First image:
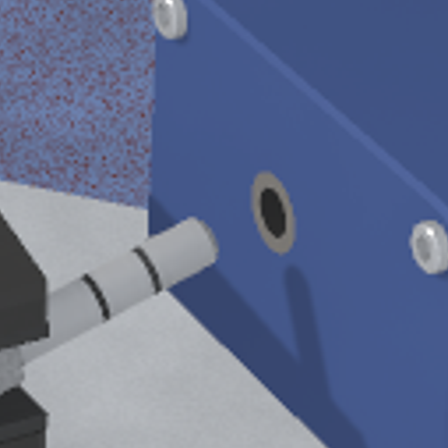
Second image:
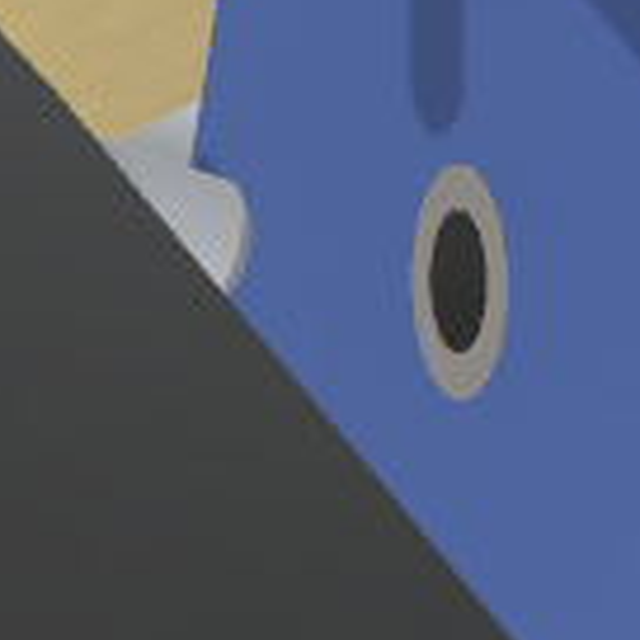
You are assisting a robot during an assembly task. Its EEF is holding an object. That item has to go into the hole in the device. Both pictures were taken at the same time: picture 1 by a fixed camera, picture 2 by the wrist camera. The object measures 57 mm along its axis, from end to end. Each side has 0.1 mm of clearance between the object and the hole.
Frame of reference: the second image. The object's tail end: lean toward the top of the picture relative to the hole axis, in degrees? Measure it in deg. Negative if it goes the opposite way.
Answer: +13.9
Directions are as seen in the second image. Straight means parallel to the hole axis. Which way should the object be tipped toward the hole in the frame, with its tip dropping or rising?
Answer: rising
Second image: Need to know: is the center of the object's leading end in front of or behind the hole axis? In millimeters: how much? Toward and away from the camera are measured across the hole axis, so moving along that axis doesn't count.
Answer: Behind, 1 mm
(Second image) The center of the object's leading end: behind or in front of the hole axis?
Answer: Behind
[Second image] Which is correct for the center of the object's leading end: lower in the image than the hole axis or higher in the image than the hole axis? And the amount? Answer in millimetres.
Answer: Higher, 1 mm
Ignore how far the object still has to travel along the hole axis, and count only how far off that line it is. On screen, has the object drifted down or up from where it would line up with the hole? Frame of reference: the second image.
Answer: Up
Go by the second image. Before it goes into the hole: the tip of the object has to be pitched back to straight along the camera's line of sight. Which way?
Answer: Toward the lens
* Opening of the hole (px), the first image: (273, 212)
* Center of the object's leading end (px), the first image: (208, 236)
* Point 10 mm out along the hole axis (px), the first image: (205, 231)
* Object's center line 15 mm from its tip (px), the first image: (107, 291)
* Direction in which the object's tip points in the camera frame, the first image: [0.85, -0.45, 0.27]
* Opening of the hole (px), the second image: (458, 280)
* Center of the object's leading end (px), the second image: (227, 252)
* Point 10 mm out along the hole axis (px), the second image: (240, 267)
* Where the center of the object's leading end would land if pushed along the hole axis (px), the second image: (448, 266)
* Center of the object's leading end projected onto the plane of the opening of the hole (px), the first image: (278, 217)
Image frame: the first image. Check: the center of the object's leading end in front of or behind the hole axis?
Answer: In front
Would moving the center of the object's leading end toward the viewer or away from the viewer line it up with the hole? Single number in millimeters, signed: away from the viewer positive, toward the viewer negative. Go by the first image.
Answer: +1
